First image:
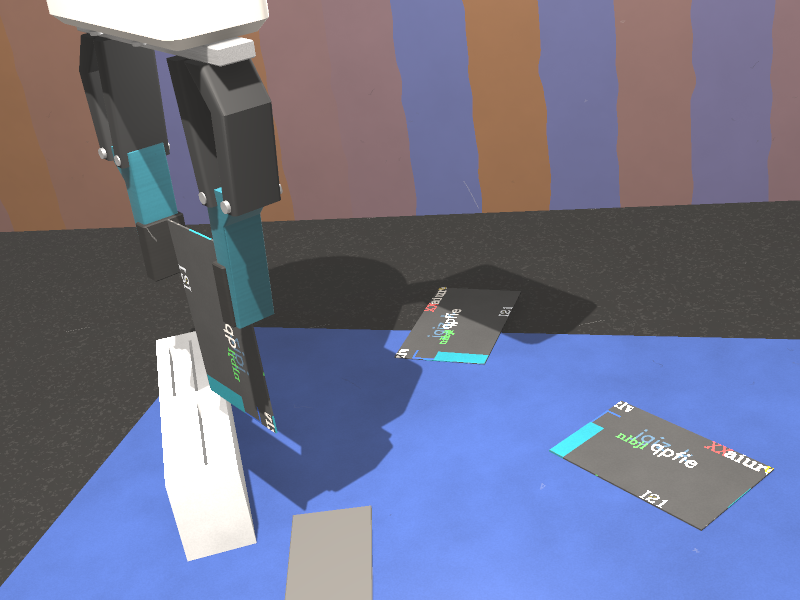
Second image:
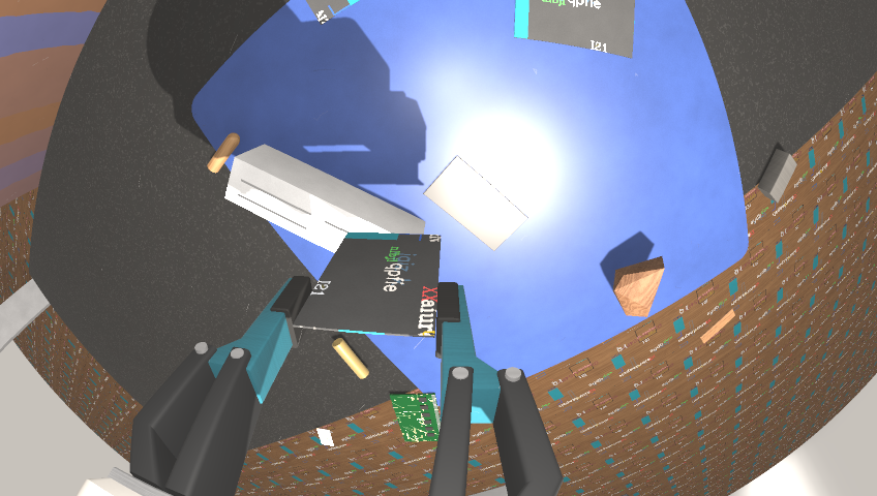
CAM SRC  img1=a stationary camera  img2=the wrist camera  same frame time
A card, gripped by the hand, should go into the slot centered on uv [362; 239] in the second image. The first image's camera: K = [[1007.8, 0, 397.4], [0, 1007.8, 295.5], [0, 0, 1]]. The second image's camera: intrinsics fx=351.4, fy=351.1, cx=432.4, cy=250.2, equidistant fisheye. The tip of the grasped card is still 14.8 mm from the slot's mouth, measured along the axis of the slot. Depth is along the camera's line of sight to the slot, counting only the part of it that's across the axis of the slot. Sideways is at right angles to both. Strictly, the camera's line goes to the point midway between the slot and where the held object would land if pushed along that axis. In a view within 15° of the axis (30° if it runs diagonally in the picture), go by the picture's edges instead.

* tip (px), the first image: [242, 410]
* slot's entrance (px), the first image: [201, 431]
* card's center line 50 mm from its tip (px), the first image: [218, 311]
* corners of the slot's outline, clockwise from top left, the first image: [196, 402], [199, 401], [207, 463], [204, 464]
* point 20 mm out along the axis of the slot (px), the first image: [192, 394]
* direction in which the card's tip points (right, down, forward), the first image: [0.13, 0.88, 0.46]
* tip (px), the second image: [393, 233]
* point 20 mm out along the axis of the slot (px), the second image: [355, 254]
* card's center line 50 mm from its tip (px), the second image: [377, 280]
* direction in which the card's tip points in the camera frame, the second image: [0.05, -0.46, 0.89]
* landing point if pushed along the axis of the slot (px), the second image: [397, 223]
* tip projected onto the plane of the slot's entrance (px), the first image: [249, 438]

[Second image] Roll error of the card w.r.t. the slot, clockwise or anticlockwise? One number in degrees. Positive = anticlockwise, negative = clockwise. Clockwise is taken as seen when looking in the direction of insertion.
26

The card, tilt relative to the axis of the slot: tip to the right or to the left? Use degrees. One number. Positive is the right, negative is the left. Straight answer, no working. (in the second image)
0

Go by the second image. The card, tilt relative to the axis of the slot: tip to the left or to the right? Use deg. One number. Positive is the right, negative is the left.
0

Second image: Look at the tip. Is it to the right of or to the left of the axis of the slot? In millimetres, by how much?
right, 15.8 mm

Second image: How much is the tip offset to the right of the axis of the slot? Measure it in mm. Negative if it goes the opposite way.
15.8

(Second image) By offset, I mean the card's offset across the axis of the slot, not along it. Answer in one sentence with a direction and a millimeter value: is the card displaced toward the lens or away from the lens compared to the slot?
It is displaced 19.9 mm toward the lens.

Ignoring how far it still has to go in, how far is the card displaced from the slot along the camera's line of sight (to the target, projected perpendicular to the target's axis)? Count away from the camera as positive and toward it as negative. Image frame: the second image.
-19.9 mm

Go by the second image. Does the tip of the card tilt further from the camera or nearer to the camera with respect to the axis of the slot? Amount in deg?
0°

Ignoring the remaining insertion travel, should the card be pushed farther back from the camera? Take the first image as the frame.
Yes.
